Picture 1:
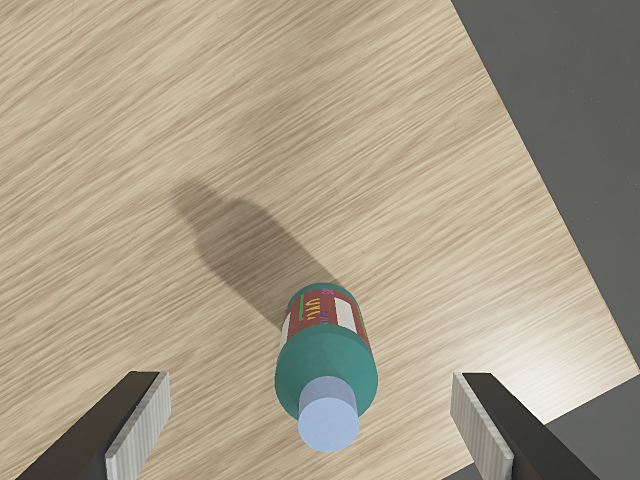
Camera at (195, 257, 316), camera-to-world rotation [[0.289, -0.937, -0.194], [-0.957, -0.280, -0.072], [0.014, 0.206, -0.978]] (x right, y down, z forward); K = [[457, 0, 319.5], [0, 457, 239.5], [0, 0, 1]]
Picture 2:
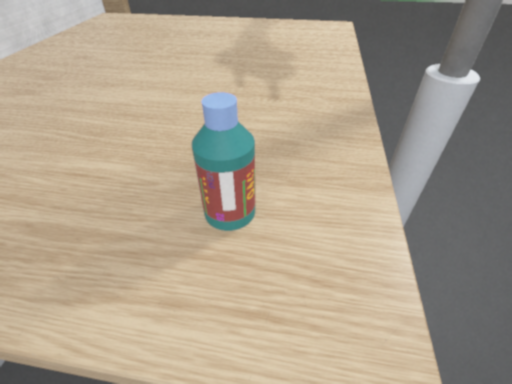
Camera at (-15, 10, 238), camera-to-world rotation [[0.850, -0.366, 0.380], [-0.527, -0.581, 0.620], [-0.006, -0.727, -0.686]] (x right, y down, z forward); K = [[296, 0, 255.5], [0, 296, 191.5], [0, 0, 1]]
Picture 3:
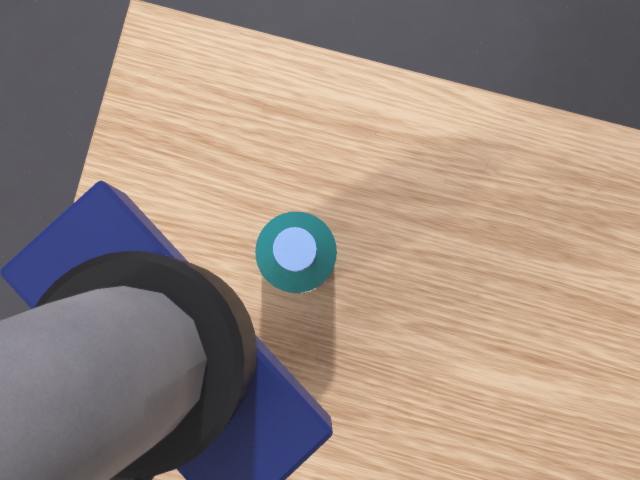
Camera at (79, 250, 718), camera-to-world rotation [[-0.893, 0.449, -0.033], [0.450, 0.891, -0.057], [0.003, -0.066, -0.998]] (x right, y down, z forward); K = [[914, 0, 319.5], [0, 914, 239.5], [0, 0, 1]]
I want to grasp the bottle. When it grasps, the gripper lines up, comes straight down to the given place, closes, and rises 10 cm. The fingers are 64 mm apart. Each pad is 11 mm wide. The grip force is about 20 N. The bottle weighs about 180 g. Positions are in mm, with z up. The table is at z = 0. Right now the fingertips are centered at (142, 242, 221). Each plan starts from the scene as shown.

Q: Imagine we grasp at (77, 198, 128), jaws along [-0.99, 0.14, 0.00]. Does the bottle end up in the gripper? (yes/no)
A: no

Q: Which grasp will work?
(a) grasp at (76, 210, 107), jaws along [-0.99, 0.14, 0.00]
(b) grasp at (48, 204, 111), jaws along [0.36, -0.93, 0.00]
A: (a)

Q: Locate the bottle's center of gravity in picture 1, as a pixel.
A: (324, 351)

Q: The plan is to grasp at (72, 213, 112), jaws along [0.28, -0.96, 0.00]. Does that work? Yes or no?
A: Yes

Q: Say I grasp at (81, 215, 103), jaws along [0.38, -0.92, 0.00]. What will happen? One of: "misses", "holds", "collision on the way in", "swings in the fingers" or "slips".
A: holds

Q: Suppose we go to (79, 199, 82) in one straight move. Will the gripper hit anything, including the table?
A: Yes.
